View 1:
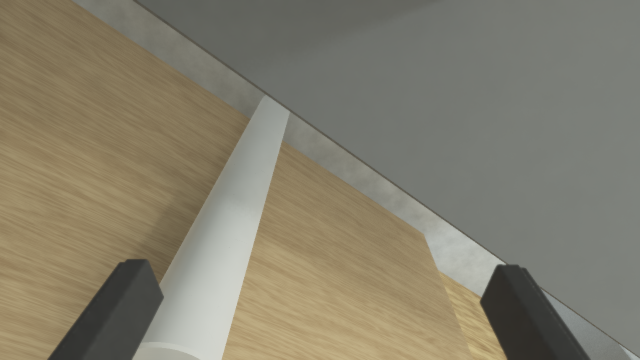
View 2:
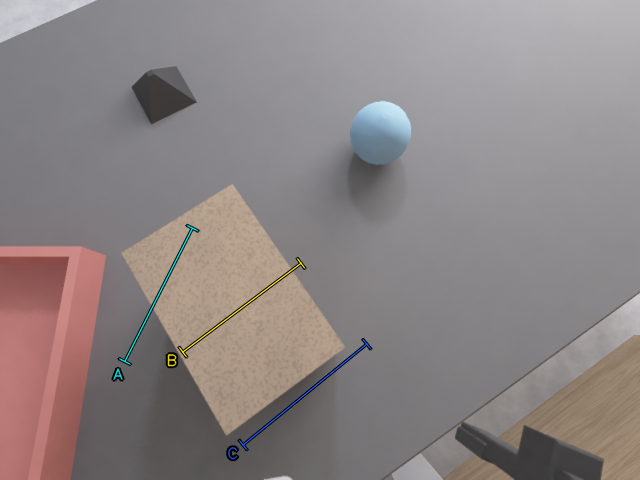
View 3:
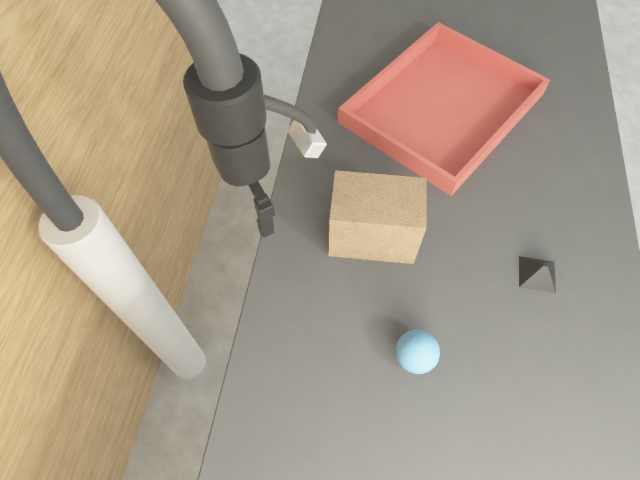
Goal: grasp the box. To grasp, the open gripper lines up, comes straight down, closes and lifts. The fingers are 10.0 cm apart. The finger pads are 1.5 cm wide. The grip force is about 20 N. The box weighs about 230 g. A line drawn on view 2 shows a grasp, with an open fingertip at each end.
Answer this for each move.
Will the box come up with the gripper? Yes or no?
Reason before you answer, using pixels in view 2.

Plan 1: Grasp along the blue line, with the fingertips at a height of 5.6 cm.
Open fingertips: (243, 444) and (366, 344)
Way in: clear.
Between the pads: nothing. They close 0.3 cm to the side of it.
Answer: No
